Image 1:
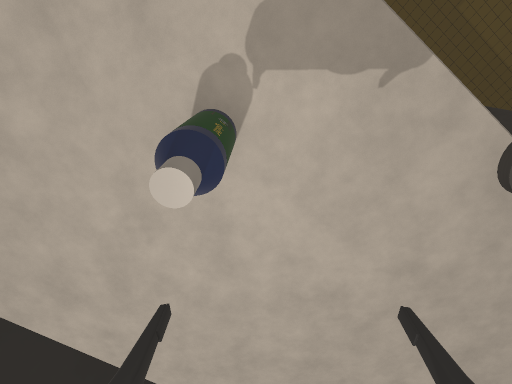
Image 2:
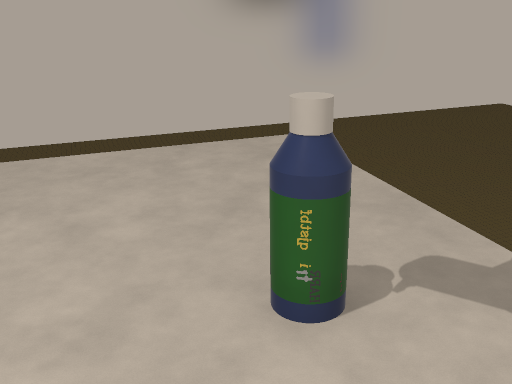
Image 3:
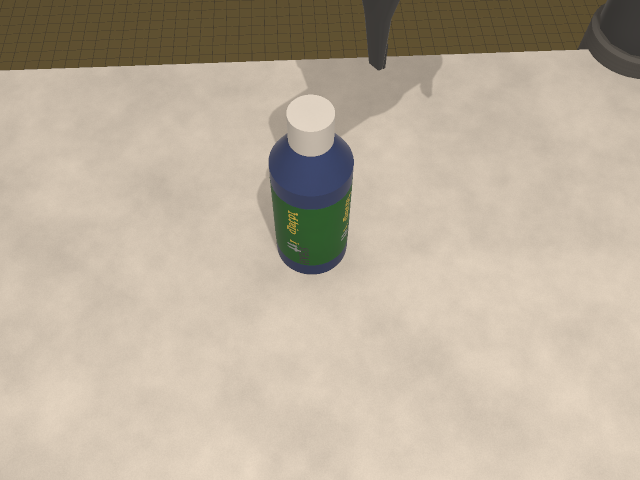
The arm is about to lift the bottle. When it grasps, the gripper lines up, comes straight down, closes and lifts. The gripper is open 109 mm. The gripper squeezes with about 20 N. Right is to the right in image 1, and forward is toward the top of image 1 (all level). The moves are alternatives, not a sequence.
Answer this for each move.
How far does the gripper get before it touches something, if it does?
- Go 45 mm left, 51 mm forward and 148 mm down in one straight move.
About 69 mm
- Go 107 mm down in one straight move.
All the way
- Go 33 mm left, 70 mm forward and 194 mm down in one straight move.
About 63 mm
